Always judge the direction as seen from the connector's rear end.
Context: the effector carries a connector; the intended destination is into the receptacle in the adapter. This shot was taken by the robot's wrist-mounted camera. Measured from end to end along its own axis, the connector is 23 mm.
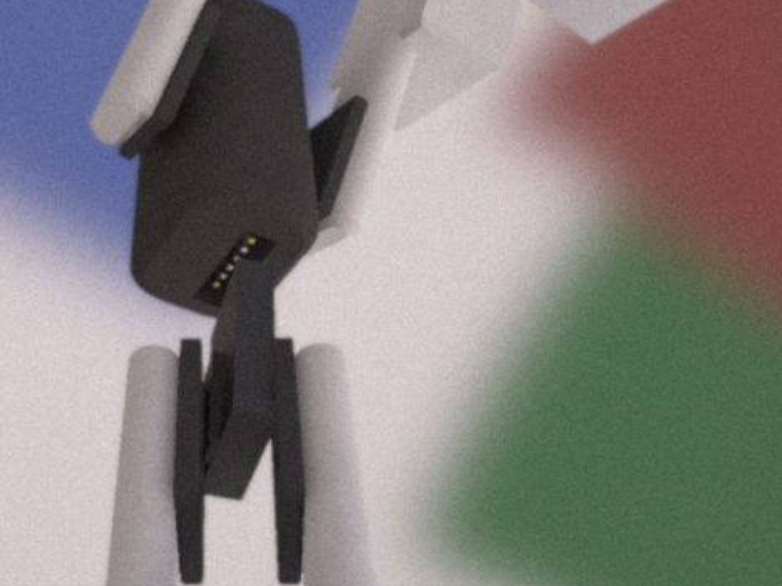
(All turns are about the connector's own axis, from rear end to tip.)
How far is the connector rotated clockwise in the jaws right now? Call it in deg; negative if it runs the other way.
14
